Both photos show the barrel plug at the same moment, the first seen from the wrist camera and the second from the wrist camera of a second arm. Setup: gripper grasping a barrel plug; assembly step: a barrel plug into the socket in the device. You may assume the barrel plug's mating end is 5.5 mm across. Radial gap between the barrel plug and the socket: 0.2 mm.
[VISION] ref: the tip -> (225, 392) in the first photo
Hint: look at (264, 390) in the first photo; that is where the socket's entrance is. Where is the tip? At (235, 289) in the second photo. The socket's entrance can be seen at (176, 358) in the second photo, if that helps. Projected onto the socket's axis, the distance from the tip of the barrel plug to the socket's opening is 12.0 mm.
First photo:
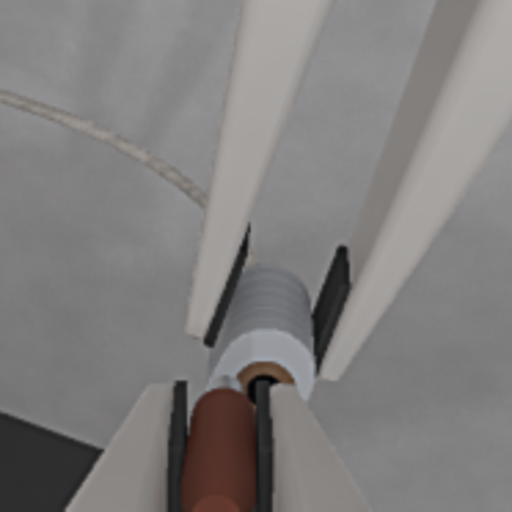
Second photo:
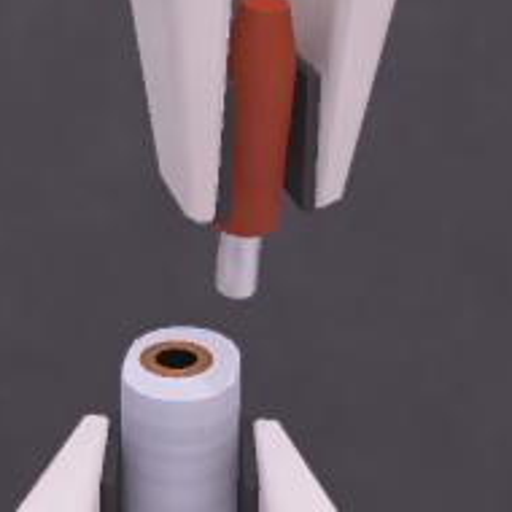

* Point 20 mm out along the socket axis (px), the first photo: (264, 474)
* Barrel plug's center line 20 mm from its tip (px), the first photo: (221, 447)
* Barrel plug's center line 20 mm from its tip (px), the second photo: (249, 154)
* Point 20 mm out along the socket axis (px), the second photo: (177, 214)
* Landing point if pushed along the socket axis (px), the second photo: (234, 378)
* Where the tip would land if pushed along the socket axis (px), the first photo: (227, 347)
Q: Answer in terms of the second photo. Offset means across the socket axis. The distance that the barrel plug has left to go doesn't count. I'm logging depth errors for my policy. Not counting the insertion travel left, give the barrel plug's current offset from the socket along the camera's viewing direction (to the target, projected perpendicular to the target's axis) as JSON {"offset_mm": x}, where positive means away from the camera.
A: {"offset_mm": -4.9}
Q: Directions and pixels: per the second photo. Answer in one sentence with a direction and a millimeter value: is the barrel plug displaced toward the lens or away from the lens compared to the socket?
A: It is displaced 4.9 mm toward the lens.
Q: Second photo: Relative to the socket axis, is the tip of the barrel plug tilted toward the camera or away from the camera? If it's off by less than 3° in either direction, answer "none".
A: Away
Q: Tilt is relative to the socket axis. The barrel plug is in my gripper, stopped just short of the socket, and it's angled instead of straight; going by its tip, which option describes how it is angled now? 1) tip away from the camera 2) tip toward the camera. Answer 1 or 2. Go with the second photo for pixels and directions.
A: 1
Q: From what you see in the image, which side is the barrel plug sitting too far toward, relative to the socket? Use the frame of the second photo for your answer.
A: The right
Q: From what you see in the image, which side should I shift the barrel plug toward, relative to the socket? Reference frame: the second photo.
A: The left
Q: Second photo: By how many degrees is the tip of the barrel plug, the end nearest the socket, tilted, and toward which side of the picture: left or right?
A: 4° to the left
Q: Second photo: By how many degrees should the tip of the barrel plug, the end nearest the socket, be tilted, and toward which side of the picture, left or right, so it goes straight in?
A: 4° to the right
